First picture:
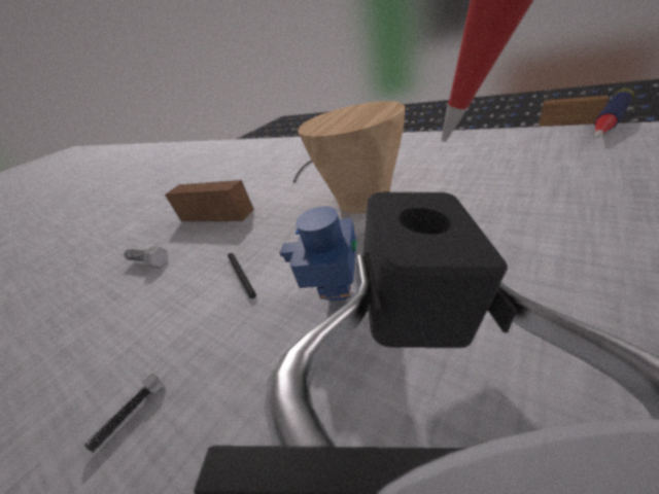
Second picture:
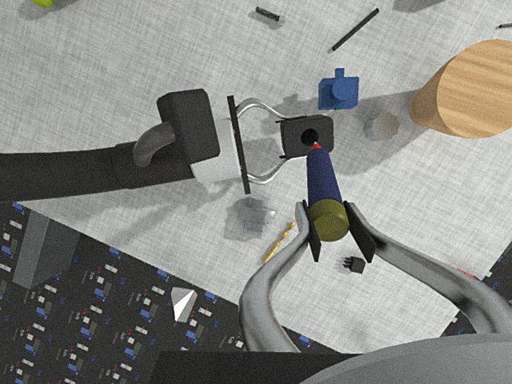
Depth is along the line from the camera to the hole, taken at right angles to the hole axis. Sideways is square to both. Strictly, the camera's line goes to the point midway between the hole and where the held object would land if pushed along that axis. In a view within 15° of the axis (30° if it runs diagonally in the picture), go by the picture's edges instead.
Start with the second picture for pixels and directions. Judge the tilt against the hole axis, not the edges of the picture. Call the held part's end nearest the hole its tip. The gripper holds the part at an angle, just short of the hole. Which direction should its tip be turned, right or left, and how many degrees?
Left, 8 degrees

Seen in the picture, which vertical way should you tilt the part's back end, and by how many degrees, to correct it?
Up, 8°

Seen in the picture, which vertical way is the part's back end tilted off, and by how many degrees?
Down, 8°

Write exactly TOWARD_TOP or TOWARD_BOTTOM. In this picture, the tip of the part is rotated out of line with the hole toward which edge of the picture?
TOWARD_TOP
